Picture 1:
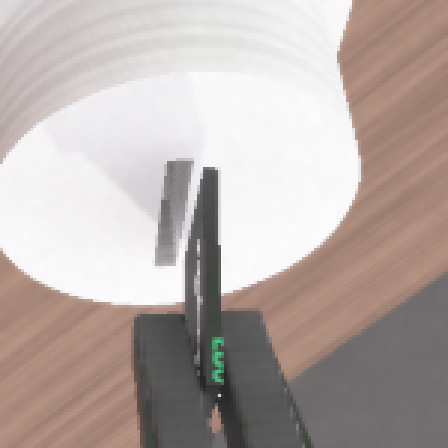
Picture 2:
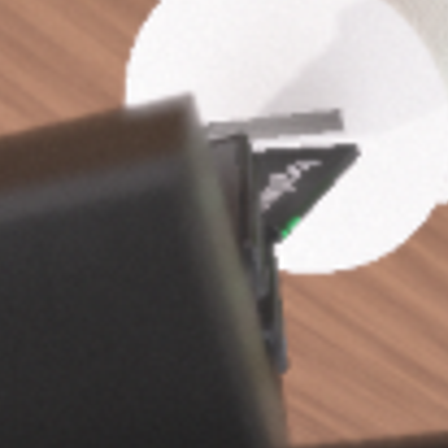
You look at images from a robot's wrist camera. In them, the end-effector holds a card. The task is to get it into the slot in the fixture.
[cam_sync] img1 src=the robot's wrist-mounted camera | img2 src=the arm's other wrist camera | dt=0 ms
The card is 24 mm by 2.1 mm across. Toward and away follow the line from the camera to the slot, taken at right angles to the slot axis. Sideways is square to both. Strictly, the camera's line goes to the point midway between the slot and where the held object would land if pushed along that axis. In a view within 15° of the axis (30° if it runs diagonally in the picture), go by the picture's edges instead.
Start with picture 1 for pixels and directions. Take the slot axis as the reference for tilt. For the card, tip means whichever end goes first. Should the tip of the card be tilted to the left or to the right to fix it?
The tip should be tilted to the left.
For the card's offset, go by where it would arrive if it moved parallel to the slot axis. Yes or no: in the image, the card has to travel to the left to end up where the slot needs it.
Yes
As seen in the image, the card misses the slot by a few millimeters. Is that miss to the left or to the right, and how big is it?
To the right, 3.9 mm
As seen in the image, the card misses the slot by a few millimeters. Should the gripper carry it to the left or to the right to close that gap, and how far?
To the left, 3.9 mm
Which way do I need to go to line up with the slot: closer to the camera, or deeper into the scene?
Deeper into the scene.
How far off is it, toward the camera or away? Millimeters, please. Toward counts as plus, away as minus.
+3.2 mm
